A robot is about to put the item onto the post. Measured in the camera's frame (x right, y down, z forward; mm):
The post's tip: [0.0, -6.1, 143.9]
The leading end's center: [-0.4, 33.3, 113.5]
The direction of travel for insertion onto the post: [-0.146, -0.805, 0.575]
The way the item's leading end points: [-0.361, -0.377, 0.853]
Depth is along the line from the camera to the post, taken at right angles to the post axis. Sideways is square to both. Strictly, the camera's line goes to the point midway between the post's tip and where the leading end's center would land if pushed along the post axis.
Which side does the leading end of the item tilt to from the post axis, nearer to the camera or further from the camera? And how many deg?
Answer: Further, 28.2°
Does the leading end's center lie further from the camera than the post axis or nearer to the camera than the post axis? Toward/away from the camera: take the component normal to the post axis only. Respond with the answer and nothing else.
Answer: Nearer
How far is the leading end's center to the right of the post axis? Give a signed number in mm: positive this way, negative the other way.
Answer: -7.5
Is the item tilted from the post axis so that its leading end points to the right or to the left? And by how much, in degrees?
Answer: Left, 16.1°
